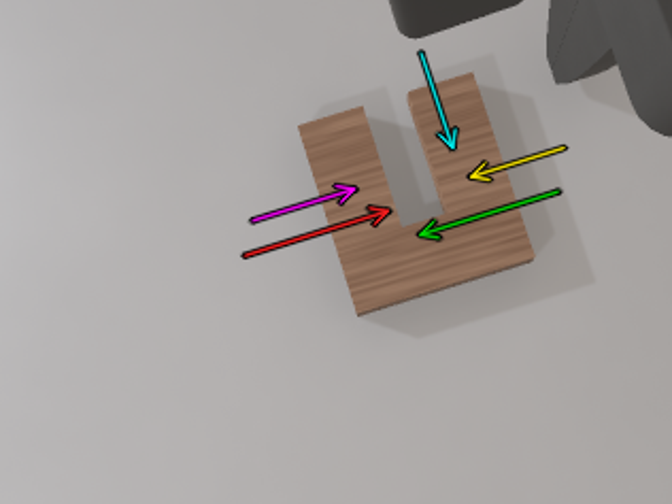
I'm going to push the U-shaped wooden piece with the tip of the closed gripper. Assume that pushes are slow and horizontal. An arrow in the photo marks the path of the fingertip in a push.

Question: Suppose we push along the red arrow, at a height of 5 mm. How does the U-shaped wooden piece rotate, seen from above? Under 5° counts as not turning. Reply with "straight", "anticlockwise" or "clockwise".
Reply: straight
